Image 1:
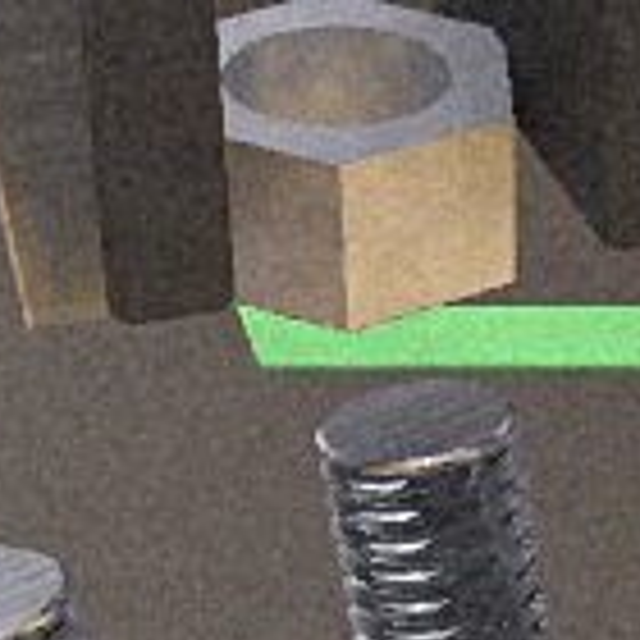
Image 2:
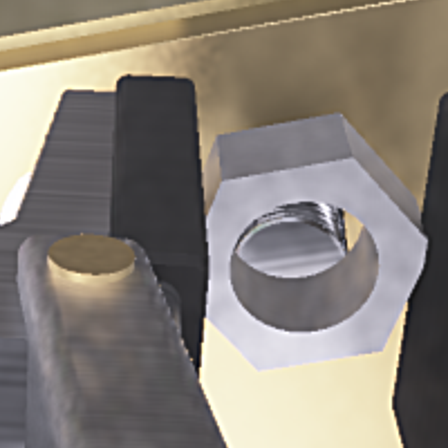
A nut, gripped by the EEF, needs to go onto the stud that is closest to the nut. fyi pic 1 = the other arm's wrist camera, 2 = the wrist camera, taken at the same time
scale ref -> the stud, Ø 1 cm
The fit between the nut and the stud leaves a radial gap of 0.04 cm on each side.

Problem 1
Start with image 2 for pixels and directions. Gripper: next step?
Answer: Swing the nut's rear end 4° left and 9° to the near side, pivoting on its leading end. Shift the nut 7.1 mm to the far side. Then push it straight on.
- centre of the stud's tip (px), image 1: [415, 419]
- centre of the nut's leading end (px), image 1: [344, 242]
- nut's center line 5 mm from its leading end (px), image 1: [340, 145]
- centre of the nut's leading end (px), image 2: [293, 216]
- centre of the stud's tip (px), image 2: [289, 273]
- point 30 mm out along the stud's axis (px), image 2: [291, 432]
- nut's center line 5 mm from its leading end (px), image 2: [299, 246]
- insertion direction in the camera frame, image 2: [0.13, -0.31, 0.94]
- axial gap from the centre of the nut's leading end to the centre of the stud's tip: 6.6 mm
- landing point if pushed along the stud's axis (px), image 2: [293, 191]
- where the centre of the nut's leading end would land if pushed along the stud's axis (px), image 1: [367, 370]
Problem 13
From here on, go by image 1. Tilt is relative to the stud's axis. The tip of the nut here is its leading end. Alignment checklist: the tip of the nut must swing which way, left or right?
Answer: right
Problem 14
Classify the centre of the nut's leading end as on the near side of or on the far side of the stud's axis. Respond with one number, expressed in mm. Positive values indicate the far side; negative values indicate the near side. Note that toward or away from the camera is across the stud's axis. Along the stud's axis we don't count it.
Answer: +6.8
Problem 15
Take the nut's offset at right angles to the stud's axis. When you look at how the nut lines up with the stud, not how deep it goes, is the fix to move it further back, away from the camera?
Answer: No
